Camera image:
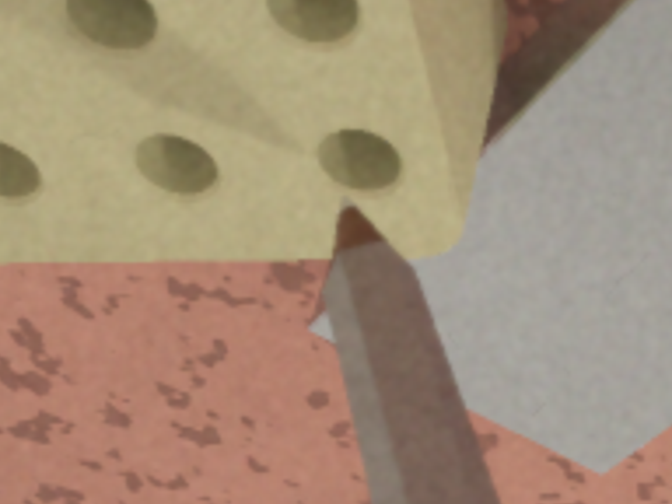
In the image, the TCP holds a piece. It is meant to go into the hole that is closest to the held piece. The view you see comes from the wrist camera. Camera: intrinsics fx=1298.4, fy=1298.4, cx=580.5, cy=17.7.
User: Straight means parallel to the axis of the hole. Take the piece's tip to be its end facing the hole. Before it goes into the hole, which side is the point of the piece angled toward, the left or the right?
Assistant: It's angled toward the left.
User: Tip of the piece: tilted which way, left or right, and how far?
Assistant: 15° to the left
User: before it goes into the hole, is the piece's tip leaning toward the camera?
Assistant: no
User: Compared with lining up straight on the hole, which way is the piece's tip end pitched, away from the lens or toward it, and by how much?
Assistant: Away from the lens, 24°
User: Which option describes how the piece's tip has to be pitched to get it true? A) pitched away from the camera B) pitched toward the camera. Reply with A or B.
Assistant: B
